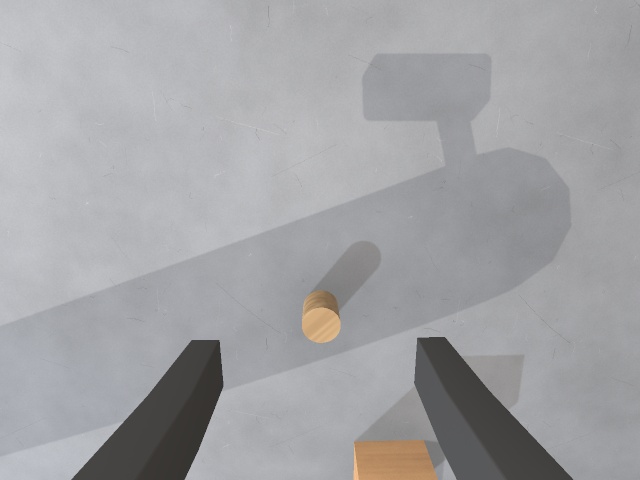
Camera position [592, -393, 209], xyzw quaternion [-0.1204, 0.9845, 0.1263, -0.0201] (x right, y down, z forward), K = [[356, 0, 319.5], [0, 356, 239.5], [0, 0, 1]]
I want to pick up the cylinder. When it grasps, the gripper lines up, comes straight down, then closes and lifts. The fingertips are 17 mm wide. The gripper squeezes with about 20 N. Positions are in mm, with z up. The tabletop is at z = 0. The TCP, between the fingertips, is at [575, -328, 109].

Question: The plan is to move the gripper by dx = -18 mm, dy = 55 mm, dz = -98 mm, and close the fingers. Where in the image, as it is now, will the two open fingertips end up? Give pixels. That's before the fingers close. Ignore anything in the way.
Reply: [275, 352] and [374, 351]

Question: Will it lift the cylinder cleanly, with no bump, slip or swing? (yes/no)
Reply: no

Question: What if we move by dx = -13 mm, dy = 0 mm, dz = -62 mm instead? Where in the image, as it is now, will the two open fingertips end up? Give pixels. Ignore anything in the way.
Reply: [281, 294] and [407, 293]

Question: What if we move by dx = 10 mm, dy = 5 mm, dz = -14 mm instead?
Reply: [202, 346] and [374, 344]

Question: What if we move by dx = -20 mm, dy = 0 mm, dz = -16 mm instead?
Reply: [286, 349] and [455, 347]
